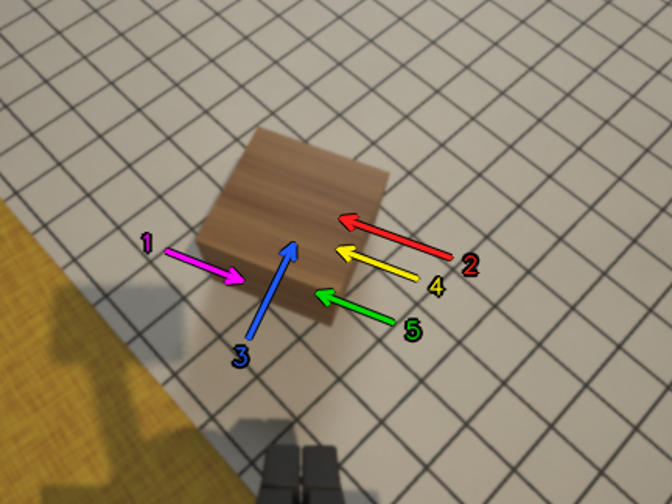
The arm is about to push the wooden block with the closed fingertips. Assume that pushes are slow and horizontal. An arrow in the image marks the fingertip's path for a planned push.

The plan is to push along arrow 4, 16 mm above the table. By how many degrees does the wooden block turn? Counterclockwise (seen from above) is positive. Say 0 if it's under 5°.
0
